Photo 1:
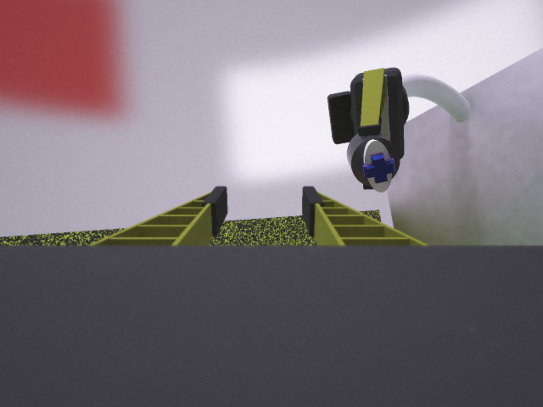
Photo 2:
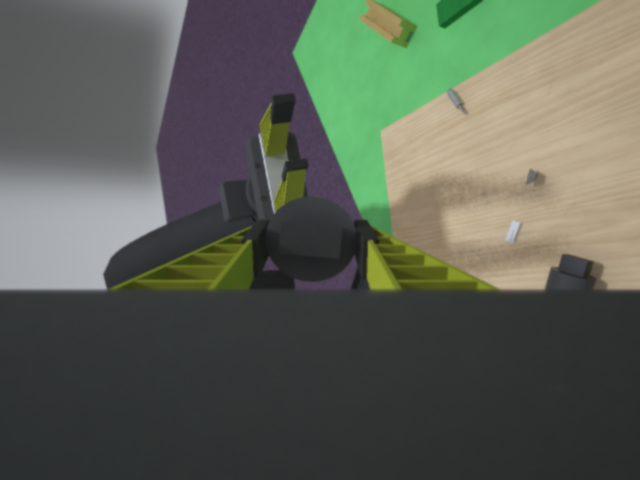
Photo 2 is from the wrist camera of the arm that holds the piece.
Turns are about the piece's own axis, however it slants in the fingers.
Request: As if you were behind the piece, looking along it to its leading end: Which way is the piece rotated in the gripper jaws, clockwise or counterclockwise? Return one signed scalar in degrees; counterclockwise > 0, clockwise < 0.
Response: -5
